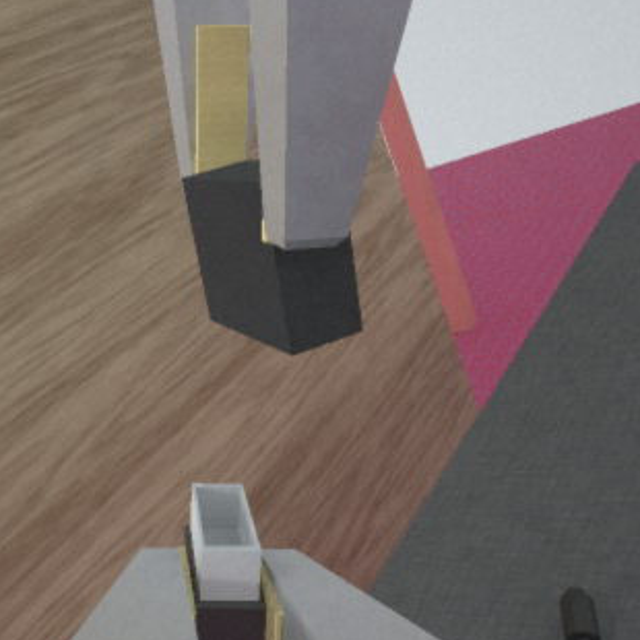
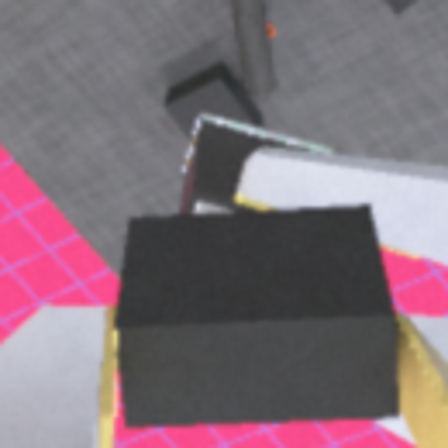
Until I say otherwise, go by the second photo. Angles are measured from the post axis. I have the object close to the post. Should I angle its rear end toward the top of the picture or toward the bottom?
Top
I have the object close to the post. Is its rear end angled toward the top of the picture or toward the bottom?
Bottom
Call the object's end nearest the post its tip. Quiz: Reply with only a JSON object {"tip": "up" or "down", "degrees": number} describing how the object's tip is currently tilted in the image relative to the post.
{"tip": "up", "degrees": 14}
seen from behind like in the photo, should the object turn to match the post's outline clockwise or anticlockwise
clockwise
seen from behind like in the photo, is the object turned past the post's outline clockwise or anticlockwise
anticlockwise
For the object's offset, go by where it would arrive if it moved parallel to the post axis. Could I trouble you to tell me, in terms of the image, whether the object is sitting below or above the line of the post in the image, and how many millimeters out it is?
Above, 10 mm
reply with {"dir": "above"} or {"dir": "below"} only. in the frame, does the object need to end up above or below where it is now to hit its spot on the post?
{"dir": "below"}
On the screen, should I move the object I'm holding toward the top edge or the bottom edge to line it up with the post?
bottom
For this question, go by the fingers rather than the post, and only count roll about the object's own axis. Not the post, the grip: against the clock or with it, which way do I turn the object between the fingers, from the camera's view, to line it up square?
with
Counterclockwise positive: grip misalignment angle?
+7°
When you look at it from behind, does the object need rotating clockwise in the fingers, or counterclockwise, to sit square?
clockwise
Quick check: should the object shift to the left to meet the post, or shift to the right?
It should shift to the right.
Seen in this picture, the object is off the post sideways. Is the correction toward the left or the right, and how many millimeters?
Toward the right, 4 mm
